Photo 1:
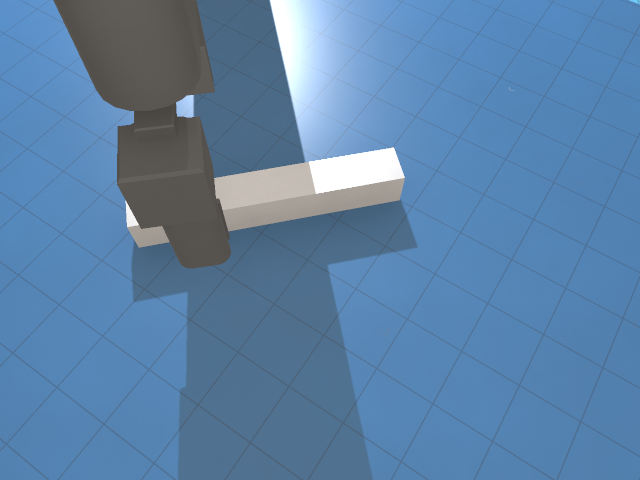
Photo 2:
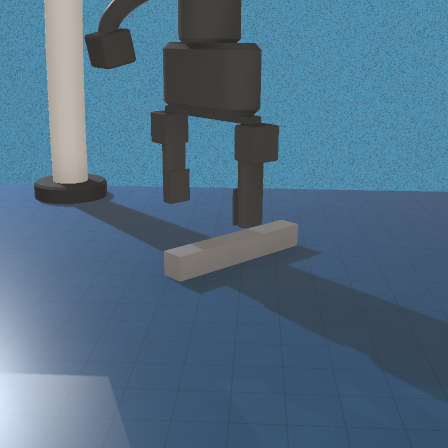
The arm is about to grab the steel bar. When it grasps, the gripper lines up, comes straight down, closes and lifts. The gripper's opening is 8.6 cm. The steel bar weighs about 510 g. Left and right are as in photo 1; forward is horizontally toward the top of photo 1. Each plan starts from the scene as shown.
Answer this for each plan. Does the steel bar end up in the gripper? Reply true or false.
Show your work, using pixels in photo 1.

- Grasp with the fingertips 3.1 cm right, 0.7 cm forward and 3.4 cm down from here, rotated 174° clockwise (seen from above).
Open fingertips: (252, 131) and (287, 259)
Their height above the table: 1.6 cm
Way in: clear.
The fingers overlap it by 0.6 cm from their tips.
Width at the pads: 2.1 cm
Once gripped, the pads press on it head-on.
Weight: about 510 g
Center of mass: (268, 196), 0.1 cm horizontally from the middle of where it's gripped
The pads can hold that.
Answer: true

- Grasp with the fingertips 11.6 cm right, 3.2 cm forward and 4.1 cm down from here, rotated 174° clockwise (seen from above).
Open fingertips: (396, 107) and (449, 224)
Their height above the table: 0.9 cm
Way in: clear.
Between the pads: nothing. They close 0.5 cm to the side of it.
Answer: false

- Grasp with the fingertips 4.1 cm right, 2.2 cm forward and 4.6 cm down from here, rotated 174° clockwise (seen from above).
Open fingertips: (272, 125) and (308, 245)
Their height above the table: 0.3 cm
Way in: clear.
The fingers overlap it by 1.8 cm from their tips.
Width at the pads: 2.2 cm
Once gripped, the pads press on it head-on.
Weight: about 510 g
Center of mass: (268, 196), 1.4 cm horizontally from the middle of where it's gripped
The pads can hold that.
Answer: true

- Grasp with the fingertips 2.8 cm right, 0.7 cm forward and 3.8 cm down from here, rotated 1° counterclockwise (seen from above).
Open fingertips: (255, 133) and (276, 263)
Their height above the table: 1.2 cm
Way in: clear.
The fingers overlap it by 0.9 cm from their tips.
Width at the pads: 2.1 cm
Once gripped, the pads press on it head-on.
Weight: about 510 g
Center of mass: (268, 196), 0.2 cm horizontally from the middle of where it's gripped
The pads can hold that.
Answer: true

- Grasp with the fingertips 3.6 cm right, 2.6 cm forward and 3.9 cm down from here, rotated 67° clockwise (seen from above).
Open fingertips: (212, 202) and (344, 135)
Their height above the table: 1.1 cm
Way in: a finger hits the steel bar at (190, 209).
Answer: false
